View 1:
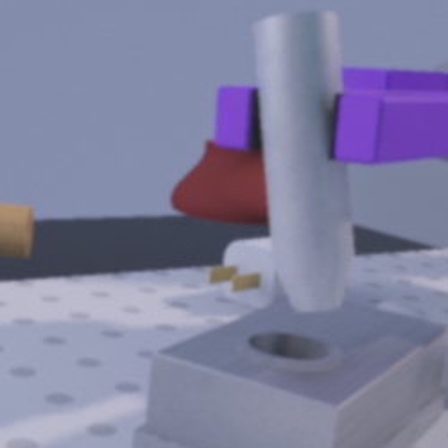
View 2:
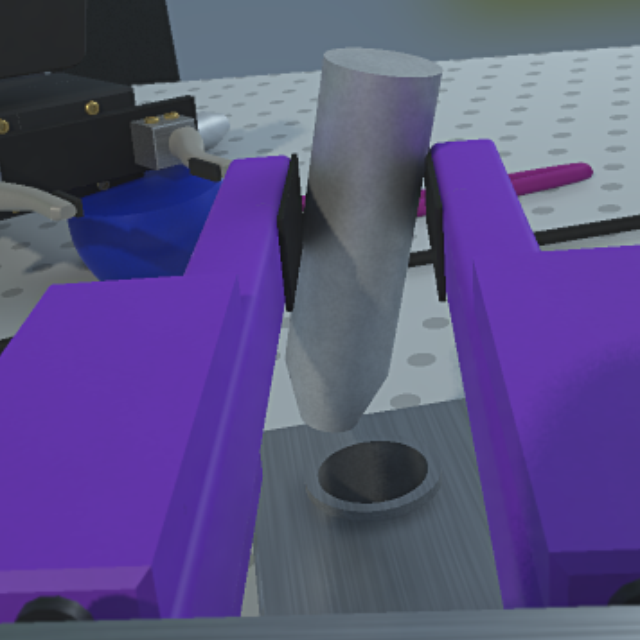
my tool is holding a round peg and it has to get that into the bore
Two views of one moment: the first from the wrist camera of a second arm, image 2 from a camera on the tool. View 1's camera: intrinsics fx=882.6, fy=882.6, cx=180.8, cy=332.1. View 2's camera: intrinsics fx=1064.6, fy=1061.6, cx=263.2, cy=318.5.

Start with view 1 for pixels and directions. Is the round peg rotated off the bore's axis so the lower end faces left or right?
right
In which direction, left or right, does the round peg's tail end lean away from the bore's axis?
left
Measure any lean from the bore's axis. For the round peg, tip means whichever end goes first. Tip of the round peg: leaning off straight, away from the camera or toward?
Toward
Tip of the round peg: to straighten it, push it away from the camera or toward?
Away
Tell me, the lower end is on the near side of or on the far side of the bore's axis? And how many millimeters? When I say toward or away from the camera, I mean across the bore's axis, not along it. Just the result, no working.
near side, 5 mm
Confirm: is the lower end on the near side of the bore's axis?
yes
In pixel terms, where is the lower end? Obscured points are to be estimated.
[316, 308]
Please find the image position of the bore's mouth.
[289, 345]
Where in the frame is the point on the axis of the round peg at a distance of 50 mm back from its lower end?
[300, 89]
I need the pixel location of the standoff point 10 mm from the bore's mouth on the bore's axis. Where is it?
[295, 306]
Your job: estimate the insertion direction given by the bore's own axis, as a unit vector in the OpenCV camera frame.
[-0.10, 0.95, 0.30]
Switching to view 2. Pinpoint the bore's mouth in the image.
[372, 470]
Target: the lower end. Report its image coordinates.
[328, 416]
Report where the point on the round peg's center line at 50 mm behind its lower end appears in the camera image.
[369, 154]
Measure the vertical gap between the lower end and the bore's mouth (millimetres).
11 mm
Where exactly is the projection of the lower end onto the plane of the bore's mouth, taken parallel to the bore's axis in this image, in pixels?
[336, 469]
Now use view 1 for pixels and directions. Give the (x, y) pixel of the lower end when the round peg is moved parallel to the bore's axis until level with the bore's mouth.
[310, 354]
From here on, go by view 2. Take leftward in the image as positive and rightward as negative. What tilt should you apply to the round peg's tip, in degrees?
-14°
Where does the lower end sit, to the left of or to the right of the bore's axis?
left
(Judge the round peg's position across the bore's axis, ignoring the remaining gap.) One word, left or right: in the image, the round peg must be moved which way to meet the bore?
right
